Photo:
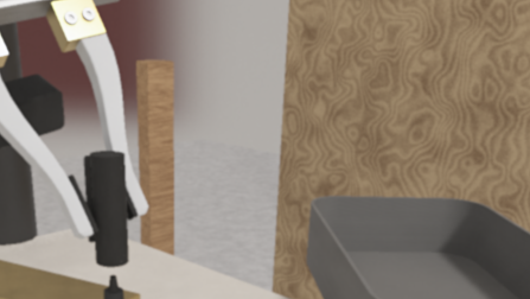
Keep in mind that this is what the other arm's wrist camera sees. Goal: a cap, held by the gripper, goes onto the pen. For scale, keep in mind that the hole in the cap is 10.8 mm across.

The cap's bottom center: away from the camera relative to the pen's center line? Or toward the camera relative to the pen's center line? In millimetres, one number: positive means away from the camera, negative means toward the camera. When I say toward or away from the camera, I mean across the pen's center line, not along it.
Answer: -1

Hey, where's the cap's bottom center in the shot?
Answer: [112, 262]

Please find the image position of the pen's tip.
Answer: [113, 276]

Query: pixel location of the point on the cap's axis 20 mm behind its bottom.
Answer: [110, 216]

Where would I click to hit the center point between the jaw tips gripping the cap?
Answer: [114, 225]

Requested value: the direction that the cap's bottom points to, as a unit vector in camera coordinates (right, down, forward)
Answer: [-0.03, 0.92, 0.38]

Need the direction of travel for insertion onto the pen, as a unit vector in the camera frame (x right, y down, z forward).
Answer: [-0.04, 0.92, 0.38]

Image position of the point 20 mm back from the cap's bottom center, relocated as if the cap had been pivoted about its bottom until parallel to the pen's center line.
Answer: [110, 216]

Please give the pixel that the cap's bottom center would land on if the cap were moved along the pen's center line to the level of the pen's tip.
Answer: [113, 277]
